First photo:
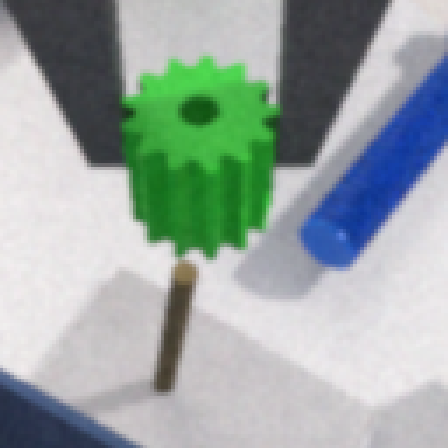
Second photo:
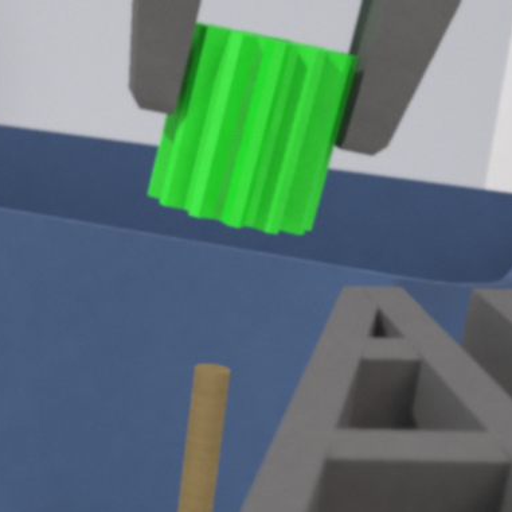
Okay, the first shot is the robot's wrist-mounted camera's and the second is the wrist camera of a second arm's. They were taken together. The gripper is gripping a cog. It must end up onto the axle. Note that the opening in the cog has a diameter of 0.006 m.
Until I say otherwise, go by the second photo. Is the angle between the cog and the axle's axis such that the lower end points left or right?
Left

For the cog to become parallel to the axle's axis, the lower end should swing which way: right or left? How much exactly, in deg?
7 degrees right

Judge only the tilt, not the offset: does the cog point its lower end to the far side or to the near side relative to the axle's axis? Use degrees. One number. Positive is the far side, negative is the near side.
1

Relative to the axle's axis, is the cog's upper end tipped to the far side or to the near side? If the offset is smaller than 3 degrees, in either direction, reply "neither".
neither
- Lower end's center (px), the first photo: [201, 203]
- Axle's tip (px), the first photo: [185, 271]
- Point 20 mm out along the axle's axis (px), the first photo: [197, 212]
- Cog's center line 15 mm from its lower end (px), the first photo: [200, 147]
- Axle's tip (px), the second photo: [212, 368]
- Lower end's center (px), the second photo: [228, 210]
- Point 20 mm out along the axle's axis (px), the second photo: [229, 231]
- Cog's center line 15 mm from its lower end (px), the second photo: [256, 103]
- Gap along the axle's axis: 23.0 mm
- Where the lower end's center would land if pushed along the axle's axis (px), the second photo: [209, 368]
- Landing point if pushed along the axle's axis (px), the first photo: [188, 272]

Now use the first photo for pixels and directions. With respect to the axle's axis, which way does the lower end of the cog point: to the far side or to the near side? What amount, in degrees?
1 degree to the near side

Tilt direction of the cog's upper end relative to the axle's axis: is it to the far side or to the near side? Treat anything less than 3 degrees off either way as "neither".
neither
